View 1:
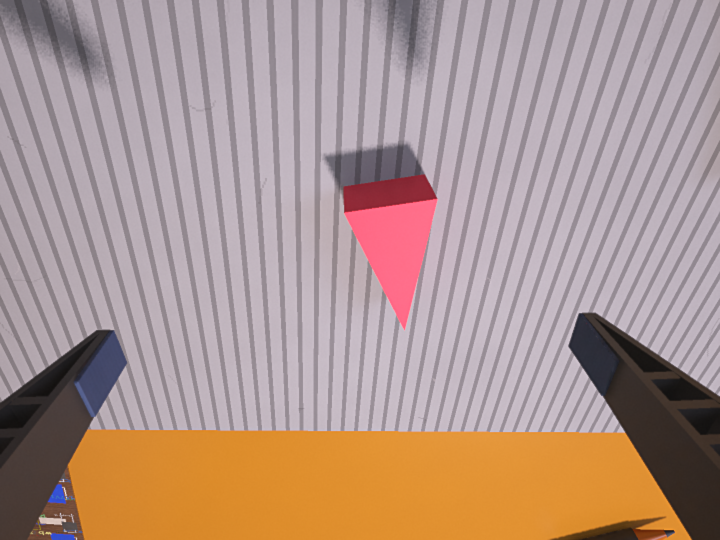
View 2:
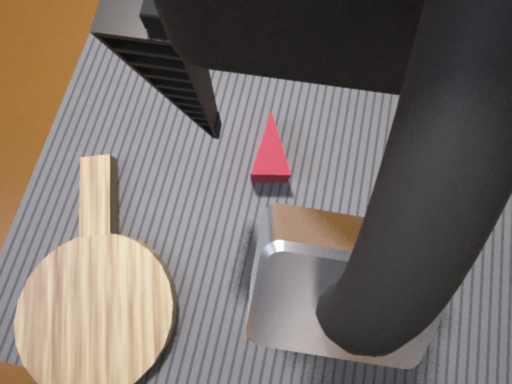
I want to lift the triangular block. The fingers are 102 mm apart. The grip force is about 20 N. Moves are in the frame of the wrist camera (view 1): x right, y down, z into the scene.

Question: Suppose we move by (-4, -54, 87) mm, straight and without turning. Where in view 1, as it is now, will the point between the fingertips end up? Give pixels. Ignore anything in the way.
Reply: (345, 180)

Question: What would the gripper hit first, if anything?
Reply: The table
